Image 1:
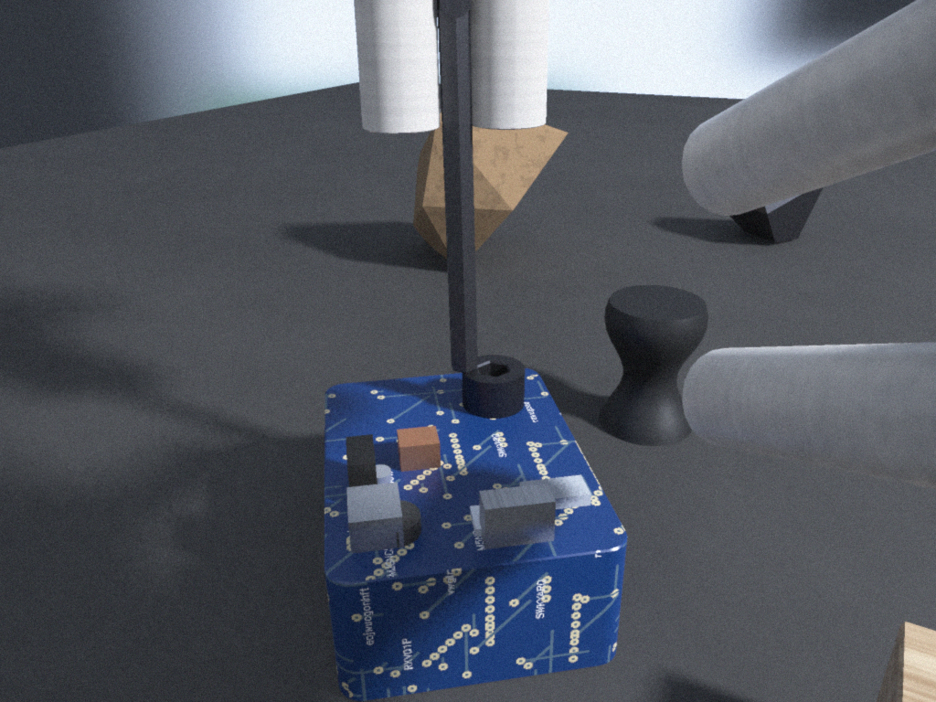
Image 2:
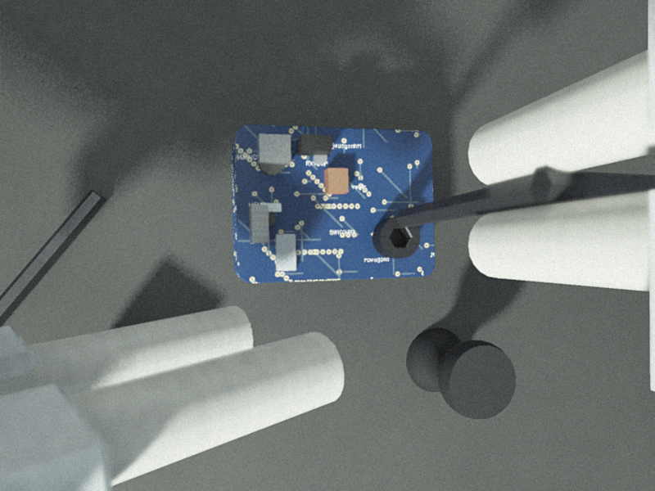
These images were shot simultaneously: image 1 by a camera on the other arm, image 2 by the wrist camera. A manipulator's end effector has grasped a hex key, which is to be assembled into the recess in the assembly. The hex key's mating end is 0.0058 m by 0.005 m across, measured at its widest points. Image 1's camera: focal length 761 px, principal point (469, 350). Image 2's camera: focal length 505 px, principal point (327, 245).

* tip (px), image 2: (404, 218)
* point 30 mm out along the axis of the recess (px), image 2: (447, 233)

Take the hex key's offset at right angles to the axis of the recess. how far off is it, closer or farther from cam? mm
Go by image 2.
farther, 1.8 mm

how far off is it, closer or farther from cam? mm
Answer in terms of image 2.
farther, 1.8 mm
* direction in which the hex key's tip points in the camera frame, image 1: [0.02, 0.90, 0.44]

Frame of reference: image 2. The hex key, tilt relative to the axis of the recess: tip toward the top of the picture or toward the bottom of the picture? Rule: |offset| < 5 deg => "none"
none
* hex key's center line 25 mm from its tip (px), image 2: (442, 210)
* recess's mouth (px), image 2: (400, 237)
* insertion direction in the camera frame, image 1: [0.01, 0.90, 0.43]

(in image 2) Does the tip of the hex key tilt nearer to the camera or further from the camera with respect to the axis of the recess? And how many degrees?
0.1 deg nearer
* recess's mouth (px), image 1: (493, 368)
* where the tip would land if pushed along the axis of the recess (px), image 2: (404, 218)
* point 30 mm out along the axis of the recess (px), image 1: (493, 222)
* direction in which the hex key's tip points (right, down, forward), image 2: [-0.23, 0.03, 0.97]
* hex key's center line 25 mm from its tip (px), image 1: (460, 248)
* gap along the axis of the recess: 0.2 mm

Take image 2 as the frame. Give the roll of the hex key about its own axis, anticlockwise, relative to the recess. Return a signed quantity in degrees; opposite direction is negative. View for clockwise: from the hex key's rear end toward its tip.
-1.5
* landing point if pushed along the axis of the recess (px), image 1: (464, 368)
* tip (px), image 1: (464, 367)

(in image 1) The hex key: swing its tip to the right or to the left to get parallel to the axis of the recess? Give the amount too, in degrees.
0.7 deg left

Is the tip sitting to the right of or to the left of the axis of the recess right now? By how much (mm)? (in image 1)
5.8 mm left

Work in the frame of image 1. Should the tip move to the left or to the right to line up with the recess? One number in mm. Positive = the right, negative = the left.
5.8
